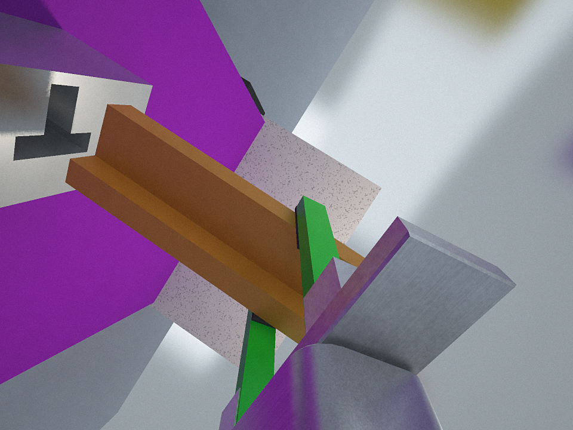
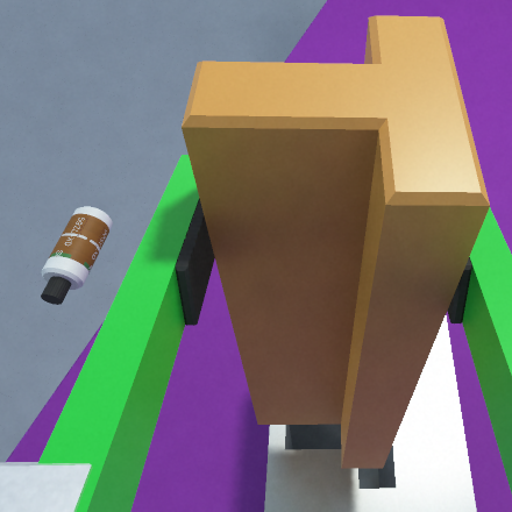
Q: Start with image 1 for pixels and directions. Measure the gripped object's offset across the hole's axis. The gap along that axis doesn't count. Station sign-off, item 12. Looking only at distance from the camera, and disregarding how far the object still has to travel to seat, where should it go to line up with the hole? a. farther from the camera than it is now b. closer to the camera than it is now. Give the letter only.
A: a
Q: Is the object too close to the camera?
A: Yes.
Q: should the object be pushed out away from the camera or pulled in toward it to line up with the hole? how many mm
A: pushed out away from the camera, 4 mm
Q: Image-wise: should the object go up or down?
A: Down
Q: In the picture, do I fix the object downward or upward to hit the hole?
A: Fix it downward in the picture.
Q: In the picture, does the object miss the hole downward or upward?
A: It misses upward in the picture.
